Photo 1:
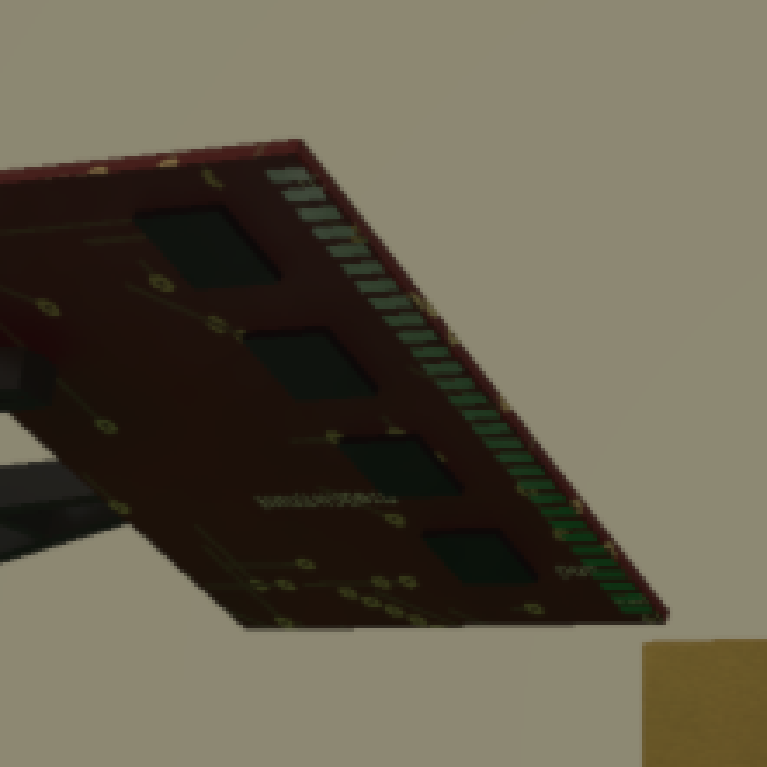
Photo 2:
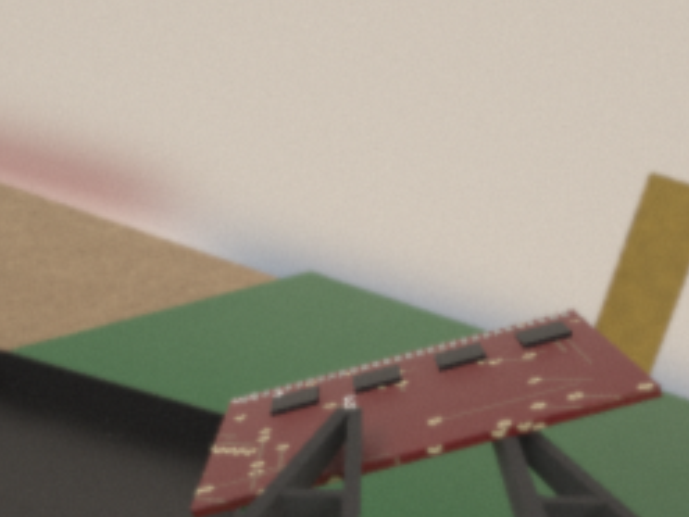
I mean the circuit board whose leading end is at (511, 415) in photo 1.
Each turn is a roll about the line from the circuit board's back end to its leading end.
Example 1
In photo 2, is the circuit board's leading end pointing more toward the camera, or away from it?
away
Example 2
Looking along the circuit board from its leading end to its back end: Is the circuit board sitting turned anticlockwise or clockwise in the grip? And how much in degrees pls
17 deg clockwise
